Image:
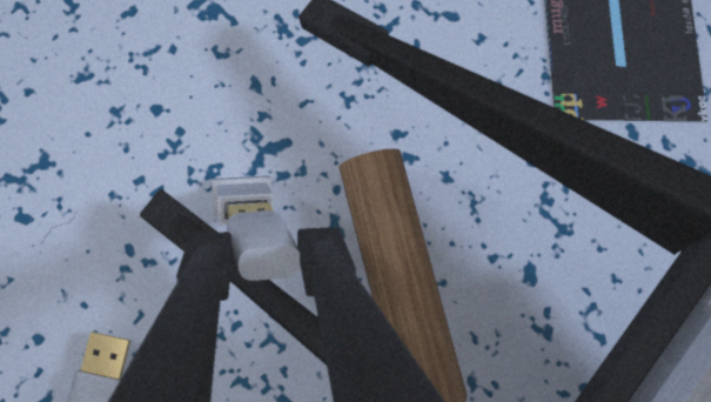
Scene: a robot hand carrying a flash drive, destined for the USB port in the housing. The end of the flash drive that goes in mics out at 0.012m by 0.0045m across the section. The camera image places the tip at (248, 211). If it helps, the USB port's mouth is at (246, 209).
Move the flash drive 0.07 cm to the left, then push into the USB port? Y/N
No. Tilt the flash drive's back end 5 degrees to the left and 9 degrees toward the top of the picture, pivoting on its tip. Then make that move, and slide it straight in.

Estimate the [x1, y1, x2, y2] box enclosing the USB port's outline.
[223, 199, 268, 219]

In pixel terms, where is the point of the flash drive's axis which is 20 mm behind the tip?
(259, 236)

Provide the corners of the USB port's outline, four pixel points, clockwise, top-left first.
(223, 201), (267, 199), (268, 217), (224, 219)

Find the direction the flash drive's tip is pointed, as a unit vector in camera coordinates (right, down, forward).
[-0.15, -0.34, 0.93]

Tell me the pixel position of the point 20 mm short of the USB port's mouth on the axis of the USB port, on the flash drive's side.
(249, 223)

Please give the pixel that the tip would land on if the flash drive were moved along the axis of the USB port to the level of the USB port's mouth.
(248, 209)

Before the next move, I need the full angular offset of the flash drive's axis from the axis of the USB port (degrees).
10
